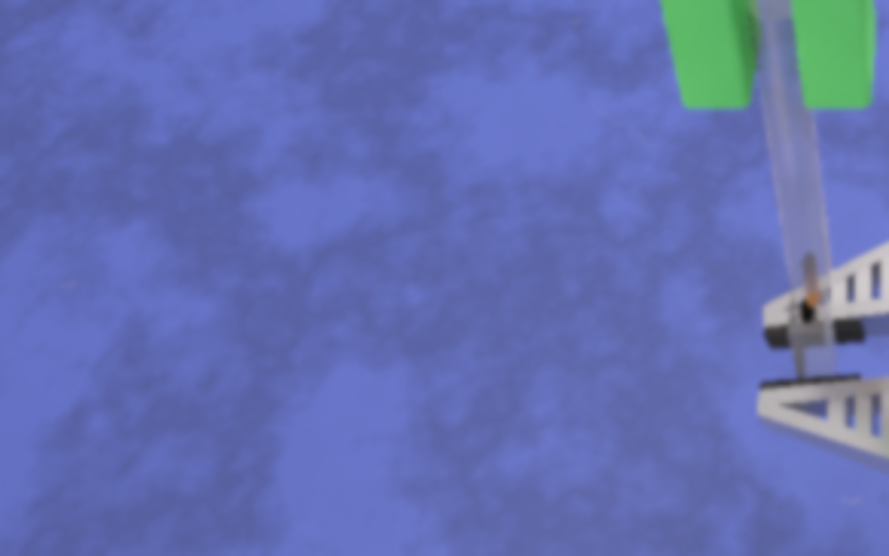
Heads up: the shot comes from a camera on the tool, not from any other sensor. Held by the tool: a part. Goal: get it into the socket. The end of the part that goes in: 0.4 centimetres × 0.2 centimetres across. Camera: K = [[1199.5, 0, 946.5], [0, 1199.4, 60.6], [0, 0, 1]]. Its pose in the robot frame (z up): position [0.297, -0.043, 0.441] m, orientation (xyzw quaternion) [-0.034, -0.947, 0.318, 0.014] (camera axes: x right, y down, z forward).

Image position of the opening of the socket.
[807, 310]
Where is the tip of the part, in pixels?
[813, 296]
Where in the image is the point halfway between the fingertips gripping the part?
[783, 74]
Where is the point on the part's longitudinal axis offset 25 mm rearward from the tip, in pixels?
[799, 193]
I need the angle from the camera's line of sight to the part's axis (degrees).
35
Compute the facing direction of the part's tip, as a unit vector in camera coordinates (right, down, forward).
[0.00, 0.71, 0.70]
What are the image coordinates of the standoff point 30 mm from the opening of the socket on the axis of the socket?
[789, 207]
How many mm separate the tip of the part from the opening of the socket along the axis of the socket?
0.3 mm
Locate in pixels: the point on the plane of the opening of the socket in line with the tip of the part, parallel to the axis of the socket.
[813, 297]
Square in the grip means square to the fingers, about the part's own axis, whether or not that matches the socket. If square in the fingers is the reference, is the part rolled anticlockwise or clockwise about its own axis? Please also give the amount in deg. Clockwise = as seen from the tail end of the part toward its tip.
Unclear from this view: somewhere between 24° clockwise and 6° anticlockwise. I'd look again from closer, or from another side.
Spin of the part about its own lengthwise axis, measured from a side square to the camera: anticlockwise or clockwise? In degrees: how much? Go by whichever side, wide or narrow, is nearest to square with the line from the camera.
Can't tell exactly from this view: probably between 26° clockwise and 4° anticlockwise. A closer look or another angle would help.
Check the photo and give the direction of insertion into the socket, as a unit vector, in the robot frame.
[0.01, 0.02, -1.00]
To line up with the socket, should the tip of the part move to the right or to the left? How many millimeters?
1.3 mm left
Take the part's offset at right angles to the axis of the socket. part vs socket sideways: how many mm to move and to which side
1.3 mm, left
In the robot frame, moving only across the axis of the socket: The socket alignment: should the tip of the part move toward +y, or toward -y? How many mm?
2.1 mm +y
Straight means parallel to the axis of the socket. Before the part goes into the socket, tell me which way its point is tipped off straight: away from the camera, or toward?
Toward
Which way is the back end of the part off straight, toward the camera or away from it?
Away from the camera, by 7°.
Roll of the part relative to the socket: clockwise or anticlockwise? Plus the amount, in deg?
Unclear from this view: somewhere between 7° clockwise and 23° anticlockwise. I'd look again from closer, or from another side.
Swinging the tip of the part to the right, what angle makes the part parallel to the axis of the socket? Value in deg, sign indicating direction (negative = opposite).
1
